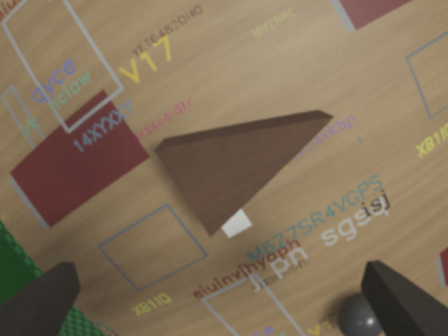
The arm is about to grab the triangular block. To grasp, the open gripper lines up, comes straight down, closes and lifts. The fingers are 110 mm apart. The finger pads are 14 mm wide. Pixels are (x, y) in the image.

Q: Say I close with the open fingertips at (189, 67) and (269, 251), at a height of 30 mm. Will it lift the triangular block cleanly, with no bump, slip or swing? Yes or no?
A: No
